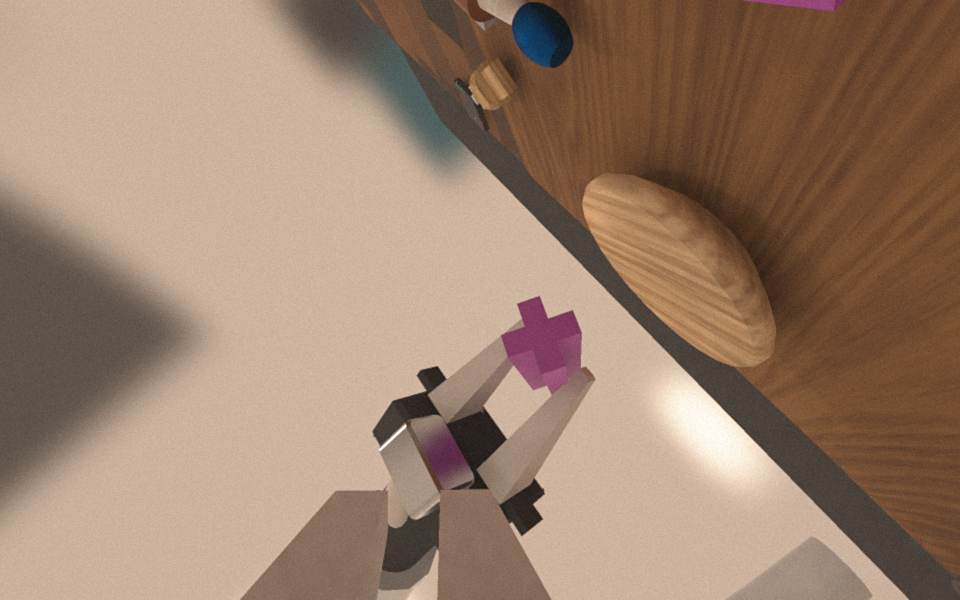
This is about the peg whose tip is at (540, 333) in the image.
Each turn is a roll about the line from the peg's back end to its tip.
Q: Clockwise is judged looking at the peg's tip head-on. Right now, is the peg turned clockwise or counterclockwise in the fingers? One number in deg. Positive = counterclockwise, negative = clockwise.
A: -20
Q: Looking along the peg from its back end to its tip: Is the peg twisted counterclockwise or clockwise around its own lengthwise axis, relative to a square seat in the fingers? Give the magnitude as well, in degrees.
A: Counterclockwise, 20°
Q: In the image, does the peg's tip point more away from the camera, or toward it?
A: Toward
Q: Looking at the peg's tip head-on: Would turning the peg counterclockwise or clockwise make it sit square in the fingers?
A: Counterclockwise
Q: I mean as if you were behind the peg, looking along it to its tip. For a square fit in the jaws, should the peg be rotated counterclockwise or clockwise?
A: Clockwise
